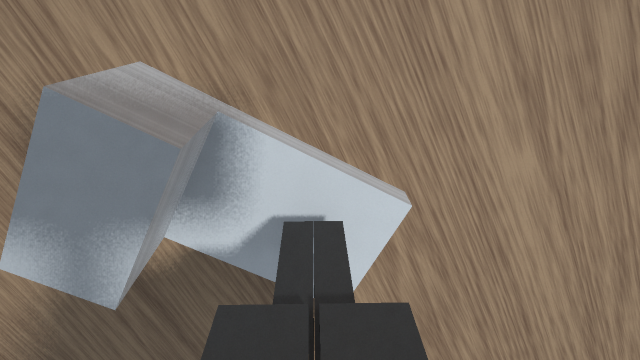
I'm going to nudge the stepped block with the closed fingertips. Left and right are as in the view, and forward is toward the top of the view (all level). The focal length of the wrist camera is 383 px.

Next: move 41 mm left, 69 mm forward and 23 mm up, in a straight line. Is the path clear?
No.
